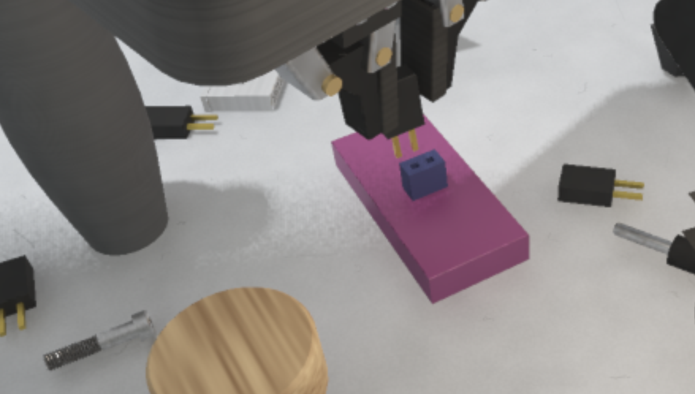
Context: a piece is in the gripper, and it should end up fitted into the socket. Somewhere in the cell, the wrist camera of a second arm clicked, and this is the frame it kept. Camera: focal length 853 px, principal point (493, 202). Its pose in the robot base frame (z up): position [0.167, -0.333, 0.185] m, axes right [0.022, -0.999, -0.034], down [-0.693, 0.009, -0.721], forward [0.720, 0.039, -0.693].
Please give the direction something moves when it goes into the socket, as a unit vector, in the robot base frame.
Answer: [0.00, 0.00, -1.00]
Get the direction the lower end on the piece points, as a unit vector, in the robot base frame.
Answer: [0.01, -0.04, -1.00]
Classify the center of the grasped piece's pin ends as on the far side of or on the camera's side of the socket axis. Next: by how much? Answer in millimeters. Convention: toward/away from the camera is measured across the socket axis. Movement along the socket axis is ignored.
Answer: Camera's side, 8.6 mm
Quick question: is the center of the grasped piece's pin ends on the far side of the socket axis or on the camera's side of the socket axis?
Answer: Camera's side
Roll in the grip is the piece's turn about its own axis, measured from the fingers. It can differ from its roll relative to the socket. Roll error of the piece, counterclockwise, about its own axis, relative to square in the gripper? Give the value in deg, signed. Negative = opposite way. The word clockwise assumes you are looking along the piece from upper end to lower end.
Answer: -19.2
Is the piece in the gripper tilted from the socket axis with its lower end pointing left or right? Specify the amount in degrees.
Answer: Right, 2.6°
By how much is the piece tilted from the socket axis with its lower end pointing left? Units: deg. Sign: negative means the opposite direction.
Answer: -2.6
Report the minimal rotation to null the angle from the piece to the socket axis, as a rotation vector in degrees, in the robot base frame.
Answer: [3, 0, 0]
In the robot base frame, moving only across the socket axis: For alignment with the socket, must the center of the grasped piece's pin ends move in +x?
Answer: Yes
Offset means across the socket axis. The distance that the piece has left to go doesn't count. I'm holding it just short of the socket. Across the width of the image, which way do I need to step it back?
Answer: To the right.
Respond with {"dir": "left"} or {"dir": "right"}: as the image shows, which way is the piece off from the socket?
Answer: {"dir": "left"}
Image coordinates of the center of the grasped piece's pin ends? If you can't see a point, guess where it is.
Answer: (406, 152)
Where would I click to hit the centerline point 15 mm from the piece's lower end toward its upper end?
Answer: (398, 109)
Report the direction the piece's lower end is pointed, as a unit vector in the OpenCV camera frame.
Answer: [0.08, 0.71, 0.69]
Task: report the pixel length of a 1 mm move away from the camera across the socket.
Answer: 2.2
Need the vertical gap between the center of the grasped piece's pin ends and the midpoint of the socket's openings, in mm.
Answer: 11.6 mm
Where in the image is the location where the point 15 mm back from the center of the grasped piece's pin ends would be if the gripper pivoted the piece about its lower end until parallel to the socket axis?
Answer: (400, 109)
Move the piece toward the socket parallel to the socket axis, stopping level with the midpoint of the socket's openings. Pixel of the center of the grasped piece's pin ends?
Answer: (411, 183)
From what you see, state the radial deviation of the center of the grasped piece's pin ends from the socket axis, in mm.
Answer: 9.5 mm
